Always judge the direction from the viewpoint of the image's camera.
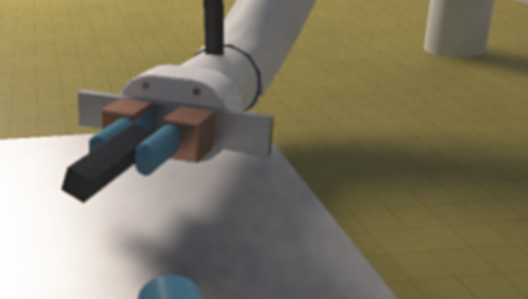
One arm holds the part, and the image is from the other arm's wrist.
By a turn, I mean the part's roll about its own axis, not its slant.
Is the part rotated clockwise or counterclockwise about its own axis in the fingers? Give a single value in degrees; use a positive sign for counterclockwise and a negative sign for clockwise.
-19.0

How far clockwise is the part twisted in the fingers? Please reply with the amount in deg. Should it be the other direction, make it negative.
19.0
